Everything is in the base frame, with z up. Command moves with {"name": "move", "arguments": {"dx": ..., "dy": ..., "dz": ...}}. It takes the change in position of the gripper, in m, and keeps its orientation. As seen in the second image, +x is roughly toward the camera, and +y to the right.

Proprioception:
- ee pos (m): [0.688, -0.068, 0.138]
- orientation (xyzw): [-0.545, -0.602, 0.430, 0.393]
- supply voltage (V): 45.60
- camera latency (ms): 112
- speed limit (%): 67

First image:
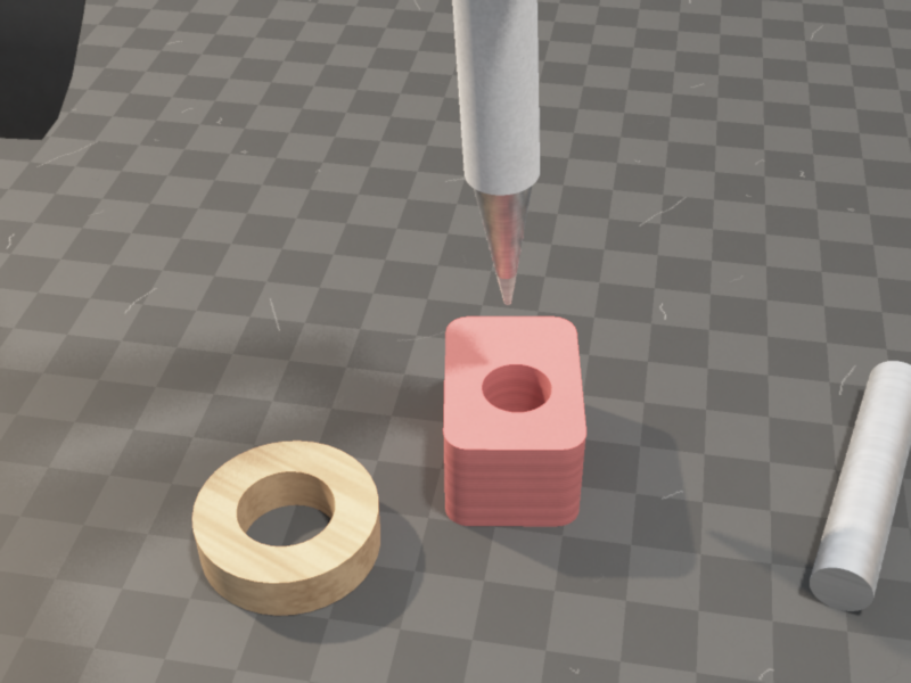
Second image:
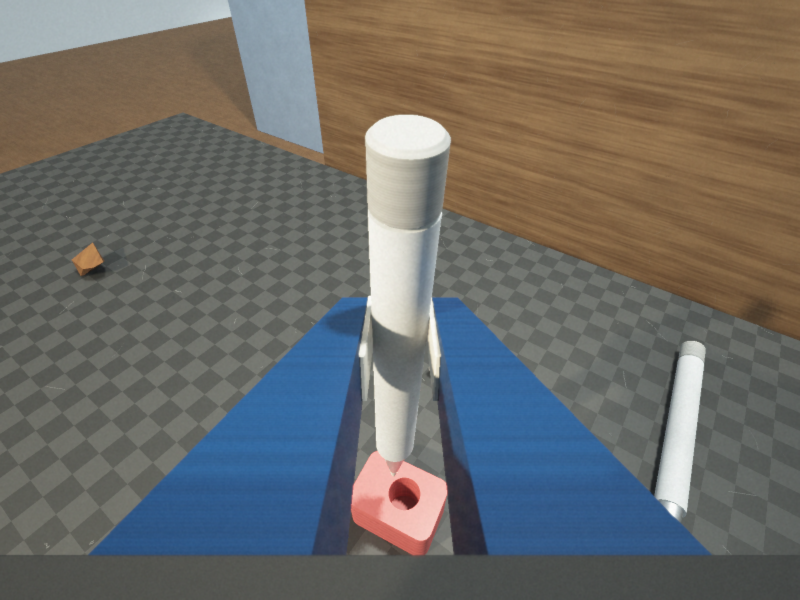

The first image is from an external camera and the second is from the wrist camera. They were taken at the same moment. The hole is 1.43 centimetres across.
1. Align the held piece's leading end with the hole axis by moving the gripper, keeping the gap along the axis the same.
{"name": "move", "arguments": {"dx": -0.001, "dy": 0.005, "dz": 0.000}}
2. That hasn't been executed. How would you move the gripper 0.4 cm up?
{"name": "move", "arguments": {"dx": 0.000, "dy": 0.000, "dz": 0.004}}
